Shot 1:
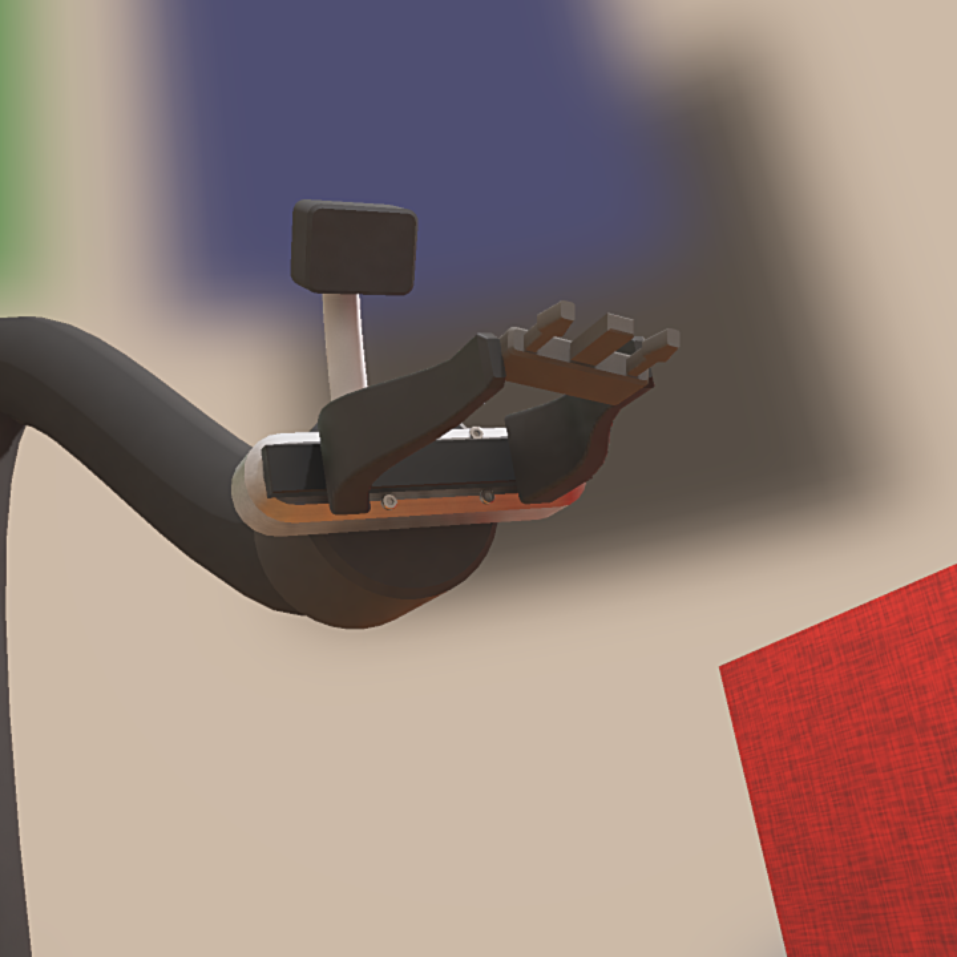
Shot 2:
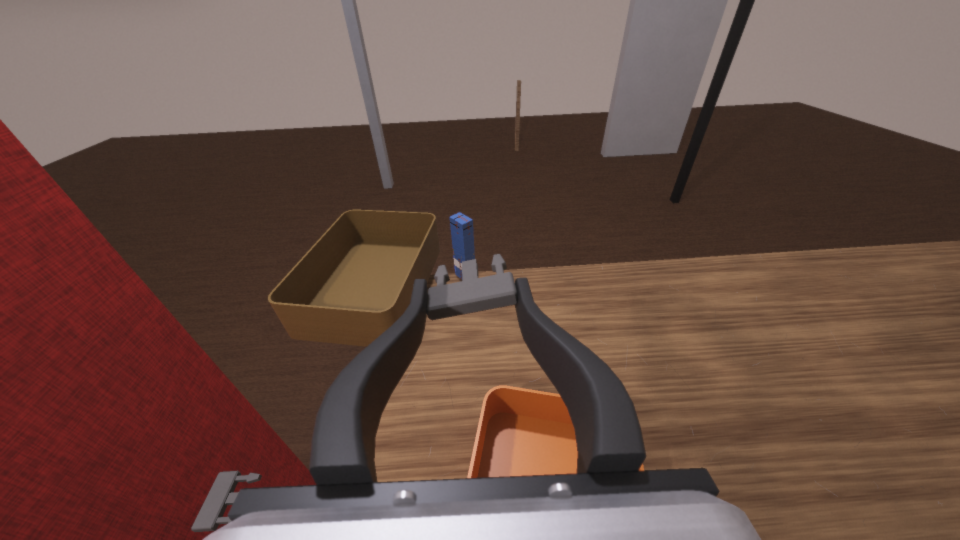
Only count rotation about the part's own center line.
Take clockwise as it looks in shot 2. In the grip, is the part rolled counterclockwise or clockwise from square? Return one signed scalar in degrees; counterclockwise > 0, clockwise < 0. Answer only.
13
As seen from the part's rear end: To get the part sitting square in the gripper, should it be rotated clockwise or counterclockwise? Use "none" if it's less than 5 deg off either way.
clockwise
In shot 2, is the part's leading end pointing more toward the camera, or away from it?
away
